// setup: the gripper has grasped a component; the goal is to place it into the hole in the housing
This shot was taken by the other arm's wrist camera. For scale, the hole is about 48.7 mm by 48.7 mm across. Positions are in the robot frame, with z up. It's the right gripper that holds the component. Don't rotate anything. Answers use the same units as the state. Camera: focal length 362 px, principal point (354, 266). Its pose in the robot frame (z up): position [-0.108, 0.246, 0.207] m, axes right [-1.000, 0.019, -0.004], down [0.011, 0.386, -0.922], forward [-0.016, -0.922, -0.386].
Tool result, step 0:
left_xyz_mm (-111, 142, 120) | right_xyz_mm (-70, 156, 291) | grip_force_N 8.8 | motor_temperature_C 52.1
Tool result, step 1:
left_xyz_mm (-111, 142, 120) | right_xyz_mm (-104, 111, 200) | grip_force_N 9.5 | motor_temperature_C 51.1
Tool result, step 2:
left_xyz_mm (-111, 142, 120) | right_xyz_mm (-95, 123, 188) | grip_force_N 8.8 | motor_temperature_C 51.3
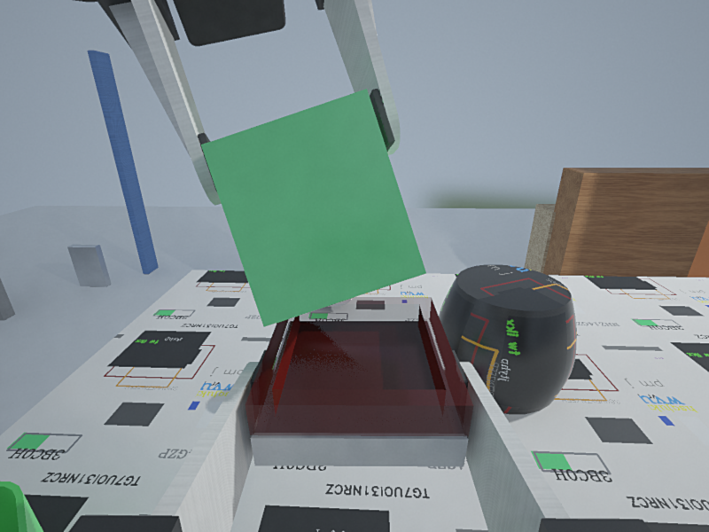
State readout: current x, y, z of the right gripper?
(-95, 123, 188)

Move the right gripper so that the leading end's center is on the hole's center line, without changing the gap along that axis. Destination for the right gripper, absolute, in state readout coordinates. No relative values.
(-99, 129, 188)
